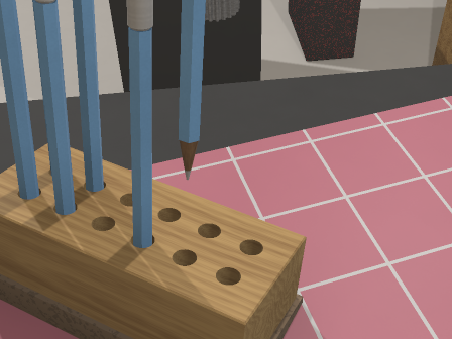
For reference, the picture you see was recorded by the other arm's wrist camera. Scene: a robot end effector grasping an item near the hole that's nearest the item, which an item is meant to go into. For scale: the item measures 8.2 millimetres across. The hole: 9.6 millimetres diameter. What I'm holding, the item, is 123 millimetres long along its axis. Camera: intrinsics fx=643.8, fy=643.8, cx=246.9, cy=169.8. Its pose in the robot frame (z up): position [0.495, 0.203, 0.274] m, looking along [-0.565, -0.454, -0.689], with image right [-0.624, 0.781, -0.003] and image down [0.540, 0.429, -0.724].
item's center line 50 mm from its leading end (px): x=192, y=48
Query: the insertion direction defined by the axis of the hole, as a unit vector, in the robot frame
[0.18, 0.04, -0.98]
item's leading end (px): x=187, y=179
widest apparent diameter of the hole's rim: 25 px
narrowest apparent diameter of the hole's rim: 17 px
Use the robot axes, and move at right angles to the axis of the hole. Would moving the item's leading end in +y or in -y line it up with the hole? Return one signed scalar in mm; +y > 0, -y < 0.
+0.4
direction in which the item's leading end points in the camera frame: [-0.08, 0.83, 0.56]
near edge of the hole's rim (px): x=184, y=266
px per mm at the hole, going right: 2.6
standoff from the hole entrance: 36.7 mm
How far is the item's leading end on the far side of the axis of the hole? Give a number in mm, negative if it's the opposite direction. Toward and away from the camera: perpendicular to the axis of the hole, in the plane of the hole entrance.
+0.7
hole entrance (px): x=184, y=257
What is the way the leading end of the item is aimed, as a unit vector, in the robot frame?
[0.18, 0.04, -0.98]
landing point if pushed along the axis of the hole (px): x=184, y=256
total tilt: 0.1°
